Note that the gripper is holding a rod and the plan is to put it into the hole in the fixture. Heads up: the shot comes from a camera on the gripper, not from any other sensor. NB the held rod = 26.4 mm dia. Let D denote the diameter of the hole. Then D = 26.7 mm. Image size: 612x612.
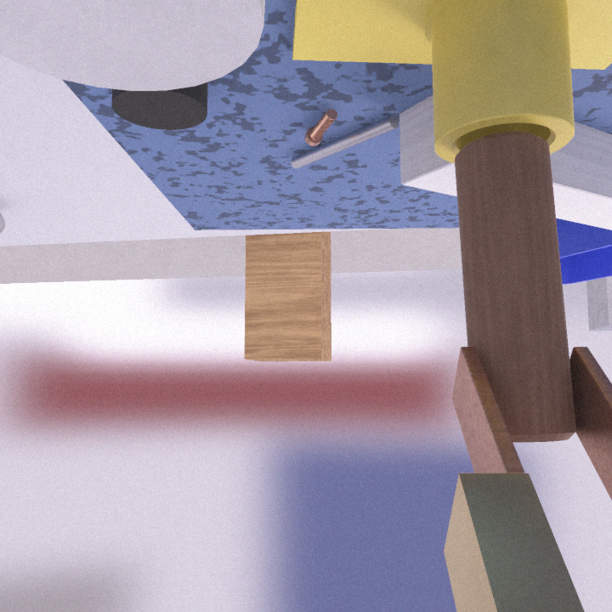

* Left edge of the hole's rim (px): [455, 149]
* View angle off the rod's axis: 68.5 degrees
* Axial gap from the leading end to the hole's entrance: 1.7 mm
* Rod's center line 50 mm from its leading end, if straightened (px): [507, 317]
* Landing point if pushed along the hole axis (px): [500, 142]

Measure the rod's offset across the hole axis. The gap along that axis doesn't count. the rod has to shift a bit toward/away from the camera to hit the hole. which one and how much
away, 1.2 mm

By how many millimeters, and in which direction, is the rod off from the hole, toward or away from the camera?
1.2 mm toward the camera

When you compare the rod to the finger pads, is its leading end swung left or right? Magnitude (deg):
Left, 1.8 degrees

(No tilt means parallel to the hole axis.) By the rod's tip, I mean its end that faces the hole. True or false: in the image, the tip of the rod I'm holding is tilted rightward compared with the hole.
False

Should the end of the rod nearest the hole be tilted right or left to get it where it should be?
right
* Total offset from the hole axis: 1.4 mm
